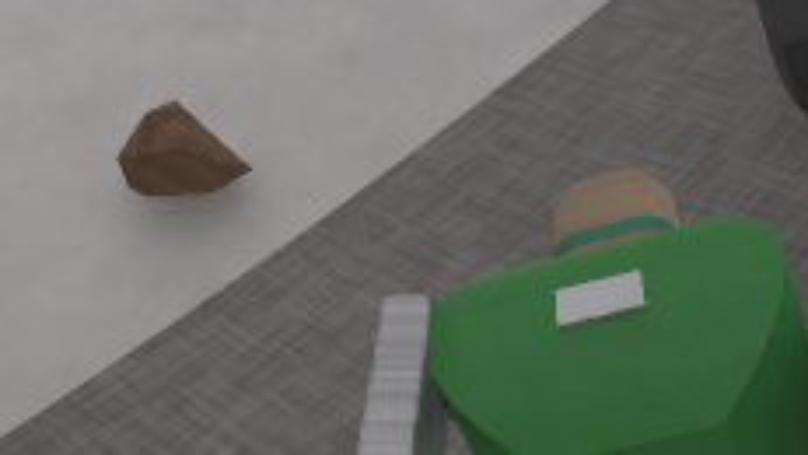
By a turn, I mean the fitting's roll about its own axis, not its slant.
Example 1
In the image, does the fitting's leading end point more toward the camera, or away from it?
away
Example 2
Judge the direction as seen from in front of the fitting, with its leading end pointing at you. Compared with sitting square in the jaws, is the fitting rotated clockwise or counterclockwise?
clockwise
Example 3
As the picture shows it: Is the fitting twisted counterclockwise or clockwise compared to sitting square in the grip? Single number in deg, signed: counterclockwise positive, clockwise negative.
13
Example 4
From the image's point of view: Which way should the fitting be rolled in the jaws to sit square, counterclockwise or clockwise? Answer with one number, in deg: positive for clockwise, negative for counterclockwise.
13
